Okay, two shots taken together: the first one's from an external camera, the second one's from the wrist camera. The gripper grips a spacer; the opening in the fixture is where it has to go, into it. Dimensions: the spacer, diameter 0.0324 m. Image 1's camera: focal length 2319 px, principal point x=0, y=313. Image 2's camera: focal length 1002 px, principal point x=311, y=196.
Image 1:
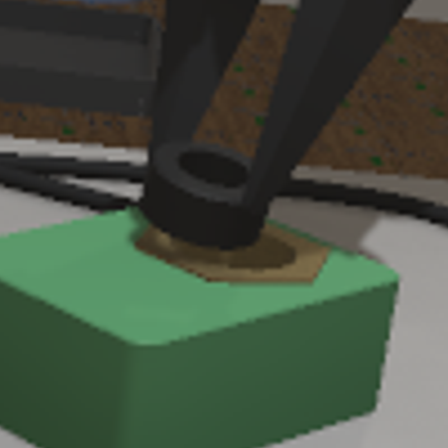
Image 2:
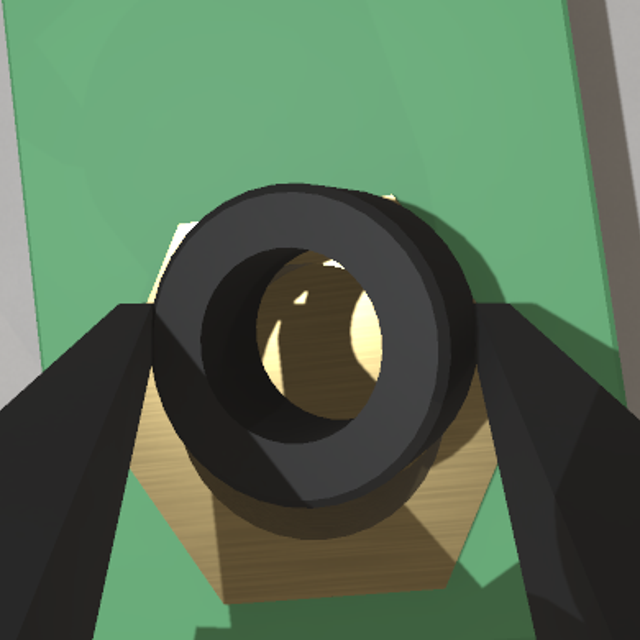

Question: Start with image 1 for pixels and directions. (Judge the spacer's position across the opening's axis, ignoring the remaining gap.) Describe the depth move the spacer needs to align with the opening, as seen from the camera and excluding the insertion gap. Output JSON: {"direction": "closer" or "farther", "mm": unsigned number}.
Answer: {"direction": "farther", "mm": 3}
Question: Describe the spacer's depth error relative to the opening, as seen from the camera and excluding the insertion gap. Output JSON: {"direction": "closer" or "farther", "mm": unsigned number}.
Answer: {"direction": "closer", "mm": 3}
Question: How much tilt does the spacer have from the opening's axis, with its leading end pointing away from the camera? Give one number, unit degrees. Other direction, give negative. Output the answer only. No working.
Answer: 7
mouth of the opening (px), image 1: x=233, y=246
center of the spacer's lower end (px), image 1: x=200, y=217
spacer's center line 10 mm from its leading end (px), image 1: x=210, y=183
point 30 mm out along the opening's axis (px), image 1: x=250, y=135
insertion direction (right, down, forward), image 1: [-0.11, 0.93, 0.36]
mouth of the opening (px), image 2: x=307, y=400
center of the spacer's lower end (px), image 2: x=335, y=332
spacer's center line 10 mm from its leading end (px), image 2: x=303, y=341
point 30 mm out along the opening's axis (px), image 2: x=248, y=451
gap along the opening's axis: 0.7 cm
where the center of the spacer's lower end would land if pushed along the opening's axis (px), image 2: x=344, y=327
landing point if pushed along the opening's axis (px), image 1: x=196, y=244
